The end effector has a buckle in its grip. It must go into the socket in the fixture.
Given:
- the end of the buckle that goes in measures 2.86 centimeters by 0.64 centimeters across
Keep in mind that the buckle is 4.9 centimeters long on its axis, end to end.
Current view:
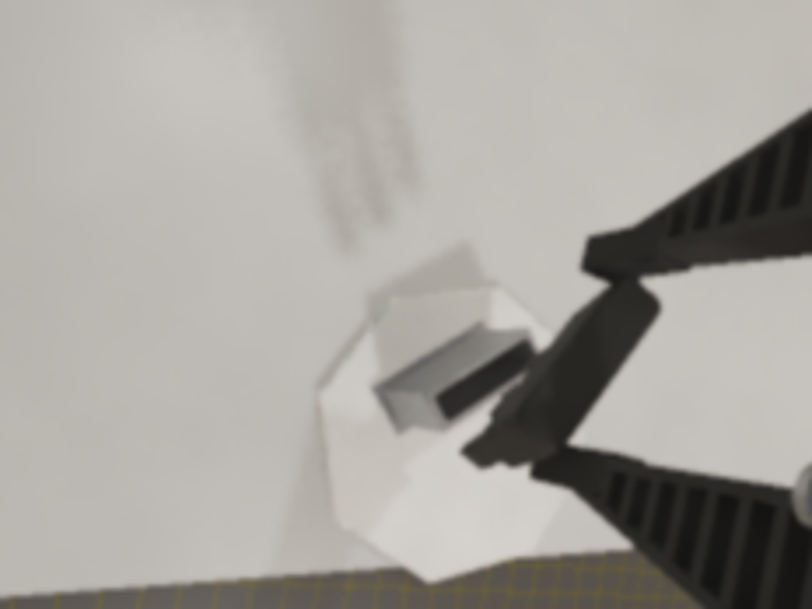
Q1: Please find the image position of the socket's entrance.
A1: [488, 378]
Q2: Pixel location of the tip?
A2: [506, 414]
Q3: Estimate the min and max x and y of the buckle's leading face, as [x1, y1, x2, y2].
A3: [456, 359, 552, 472]
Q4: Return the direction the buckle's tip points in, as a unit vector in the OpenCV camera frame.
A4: [-0.36, 0.25, 0.90]
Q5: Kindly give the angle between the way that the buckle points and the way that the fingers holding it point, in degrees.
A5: 18°
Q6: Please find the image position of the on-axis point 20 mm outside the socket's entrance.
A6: [529, 380]
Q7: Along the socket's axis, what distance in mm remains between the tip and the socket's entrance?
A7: 28.7 mm
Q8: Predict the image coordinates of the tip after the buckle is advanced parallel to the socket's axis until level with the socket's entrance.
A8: [449, 407]
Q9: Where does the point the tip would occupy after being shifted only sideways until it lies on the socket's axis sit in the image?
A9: [549, 381]
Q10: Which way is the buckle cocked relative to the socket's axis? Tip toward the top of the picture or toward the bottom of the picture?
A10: Down
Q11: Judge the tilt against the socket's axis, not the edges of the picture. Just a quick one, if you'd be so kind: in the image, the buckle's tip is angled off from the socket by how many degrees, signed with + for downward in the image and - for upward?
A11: +13°
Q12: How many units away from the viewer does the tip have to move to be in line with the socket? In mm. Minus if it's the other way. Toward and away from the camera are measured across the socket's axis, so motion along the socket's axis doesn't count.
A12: 9.8
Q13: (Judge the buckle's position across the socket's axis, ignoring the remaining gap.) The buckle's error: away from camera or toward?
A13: Toward the camera.
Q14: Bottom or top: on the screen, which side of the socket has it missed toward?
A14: bottom
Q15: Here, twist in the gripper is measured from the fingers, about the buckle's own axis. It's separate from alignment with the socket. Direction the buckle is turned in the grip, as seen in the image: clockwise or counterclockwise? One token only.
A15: clockwise
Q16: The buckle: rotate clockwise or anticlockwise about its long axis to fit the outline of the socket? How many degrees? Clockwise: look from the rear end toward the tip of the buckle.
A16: Clockwise, 17°
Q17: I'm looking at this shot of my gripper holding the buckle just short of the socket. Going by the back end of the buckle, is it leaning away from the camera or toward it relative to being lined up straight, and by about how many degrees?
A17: Toward the camera, 13°
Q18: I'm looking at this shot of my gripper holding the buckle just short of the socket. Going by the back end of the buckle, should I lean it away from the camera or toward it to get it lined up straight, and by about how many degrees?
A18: Away from the camera, 13°
